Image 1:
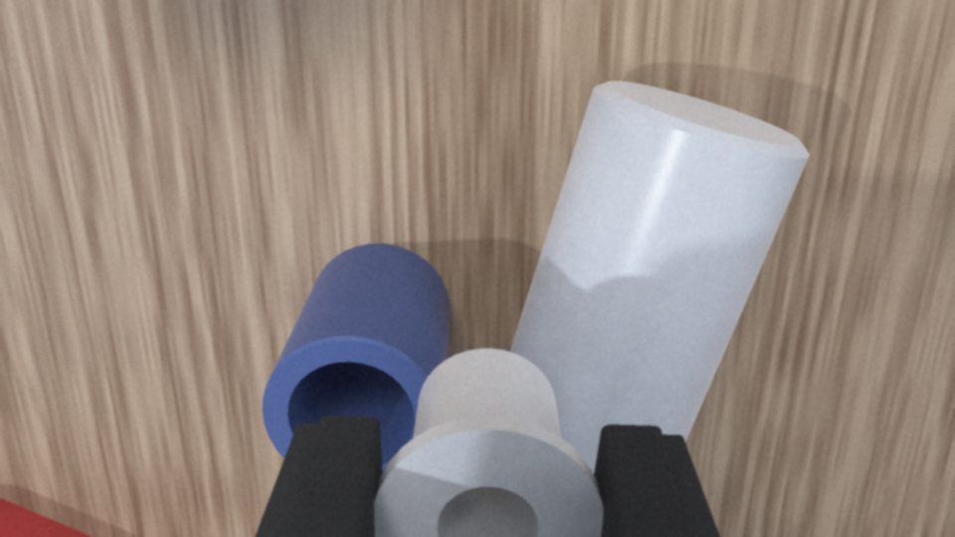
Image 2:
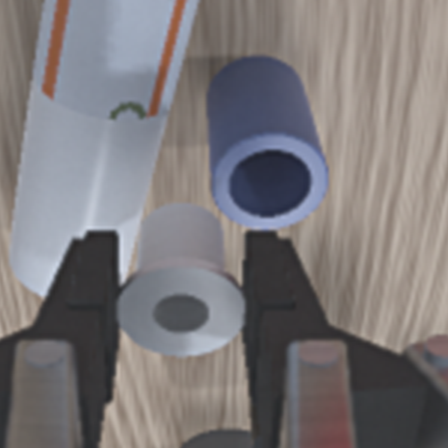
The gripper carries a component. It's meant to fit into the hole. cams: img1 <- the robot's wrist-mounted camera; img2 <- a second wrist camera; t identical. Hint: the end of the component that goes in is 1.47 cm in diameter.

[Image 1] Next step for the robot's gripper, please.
Move the component 14.8 mm to the left and 7.8 mm further from the camera. Then slide it straight in.
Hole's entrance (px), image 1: (351, 417)
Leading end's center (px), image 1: (486, 409)
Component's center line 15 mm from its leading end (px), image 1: (487, 500)
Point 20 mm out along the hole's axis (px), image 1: (319, 534)
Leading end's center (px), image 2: (181, 236)
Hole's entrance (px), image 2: (270, 184)
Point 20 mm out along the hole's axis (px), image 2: (282, 260)
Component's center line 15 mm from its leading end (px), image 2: (181, 297)
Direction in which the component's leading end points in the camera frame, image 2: [0.00, -0.50, 0.87]
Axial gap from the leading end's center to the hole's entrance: 6.9 mm
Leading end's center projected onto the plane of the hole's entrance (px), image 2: (181, 211)
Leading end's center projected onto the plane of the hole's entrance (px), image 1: (486, 376)
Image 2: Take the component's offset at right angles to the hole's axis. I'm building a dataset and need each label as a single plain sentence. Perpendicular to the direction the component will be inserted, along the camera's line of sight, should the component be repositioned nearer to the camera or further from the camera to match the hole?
It should be repositioned nearer to the camera.
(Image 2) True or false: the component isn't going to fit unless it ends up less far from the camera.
True
